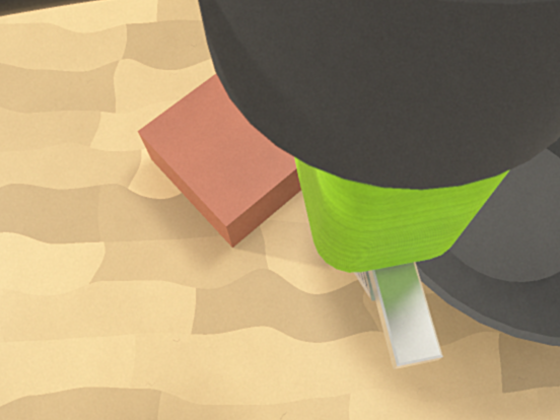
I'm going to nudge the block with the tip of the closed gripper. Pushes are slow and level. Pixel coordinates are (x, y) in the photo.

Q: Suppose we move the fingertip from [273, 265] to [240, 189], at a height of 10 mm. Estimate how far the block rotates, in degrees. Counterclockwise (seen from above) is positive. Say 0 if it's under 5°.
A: 0
